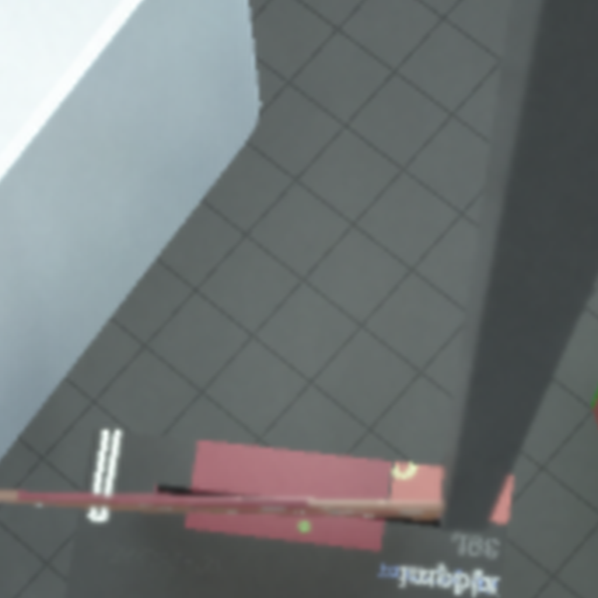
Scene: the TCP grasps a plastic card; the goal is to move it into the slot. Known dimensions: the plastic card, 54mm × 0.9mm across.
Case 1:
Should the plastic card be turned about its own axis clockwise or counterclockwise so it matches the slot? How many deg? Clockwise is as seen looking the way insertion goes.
5° clockwise
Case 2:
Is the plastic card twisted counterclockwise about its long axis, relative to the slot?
Yes
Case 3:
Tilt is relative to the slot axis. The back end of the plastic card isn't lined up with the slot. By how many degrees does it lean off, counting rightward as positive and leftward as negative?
-5°
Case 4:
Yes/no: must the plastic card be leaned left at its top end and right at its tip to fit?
no
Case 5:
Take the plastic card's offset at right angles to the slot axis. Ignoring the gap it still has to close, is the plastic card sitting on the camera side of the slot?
Yes
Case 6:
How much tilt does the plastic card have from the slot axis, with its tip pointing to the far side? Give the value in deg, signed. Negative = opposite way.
18
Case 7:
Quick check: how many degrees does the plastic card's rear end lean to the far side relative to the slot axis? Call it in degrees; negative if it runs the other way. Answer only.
-18
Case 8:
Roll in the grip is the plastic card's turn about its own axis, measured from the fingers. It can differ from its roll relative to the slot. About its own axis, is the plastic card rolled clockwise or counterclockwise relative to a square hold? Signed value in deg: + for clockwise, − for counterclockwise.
-1
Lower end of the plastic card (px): [277, 512]
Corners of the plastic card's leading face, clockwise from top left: [134, 506], [424, 513], [424, 518], [134, 511]
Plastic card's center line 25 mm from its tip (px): [260, 509]
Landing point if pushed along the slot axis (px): [278, 518]
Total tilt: 19°
